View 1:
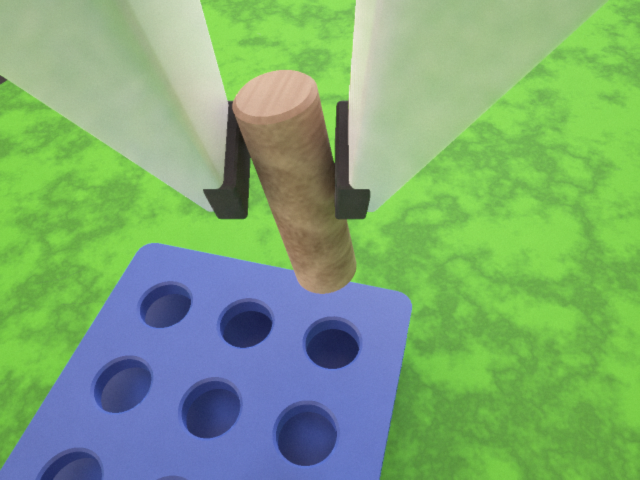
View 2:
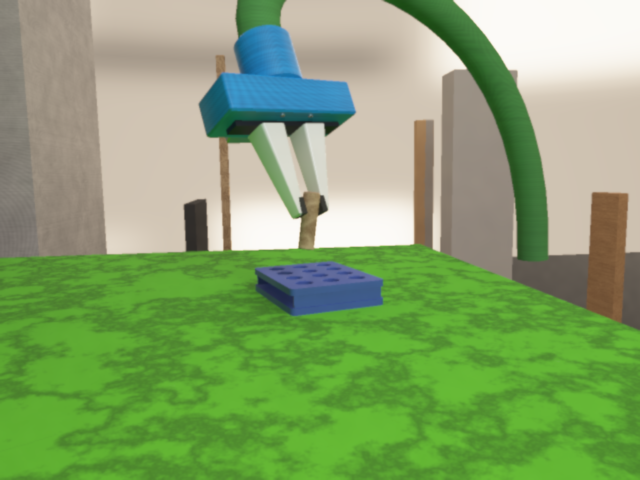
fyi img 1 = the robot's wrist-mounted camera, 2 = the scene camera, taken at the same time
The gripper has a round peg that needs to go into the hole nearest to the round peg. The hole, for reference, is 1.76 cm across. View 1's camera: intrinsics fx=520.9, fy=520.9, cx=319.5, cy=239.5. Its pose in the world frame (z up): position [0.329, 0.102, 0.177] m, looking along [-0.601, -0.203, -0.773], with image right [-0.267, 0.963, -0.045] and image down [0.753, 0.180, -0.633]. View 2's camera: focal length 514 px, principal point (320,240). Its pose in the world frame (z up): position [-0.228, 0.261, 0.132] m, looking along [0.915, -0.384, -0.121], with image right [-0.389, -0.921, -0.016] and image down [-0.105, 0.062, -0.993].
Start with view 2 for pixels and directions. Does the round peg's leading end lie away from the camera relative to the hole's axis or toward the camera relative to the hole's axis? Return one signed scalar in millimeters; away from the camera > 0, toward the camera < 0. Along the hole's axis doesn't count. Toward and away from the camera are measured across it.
-2.4

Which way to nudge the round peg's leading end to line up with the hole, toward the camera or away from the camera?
away

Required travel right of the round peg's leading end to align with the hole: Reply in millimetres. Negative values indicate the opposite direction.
-2.6

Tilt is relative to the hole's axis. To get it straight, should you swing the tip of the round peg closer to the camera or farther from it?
farther

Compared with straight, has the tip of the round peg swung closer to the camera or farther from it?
closer

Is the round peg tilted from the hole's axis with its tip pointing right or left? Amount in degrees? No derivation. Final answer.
left, 7°

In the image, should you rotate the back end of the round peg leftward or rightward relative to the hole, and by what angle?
Leftward, 7°
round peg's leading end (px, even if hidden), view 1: (326,270)
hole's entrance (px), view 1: (332,342)
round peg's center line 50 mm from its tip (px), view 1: (282,123)
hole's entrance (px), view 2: (303,282)
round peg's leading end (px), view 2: (305,249)
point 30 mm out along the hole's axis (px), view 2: (303,253)
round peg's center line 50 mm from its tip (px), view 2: (311,199)
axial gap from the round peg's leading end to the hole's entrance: 34.5 mm
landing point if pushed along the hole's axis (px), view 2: (306,283)
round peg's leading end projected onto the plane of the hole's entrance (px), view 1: (330,332)
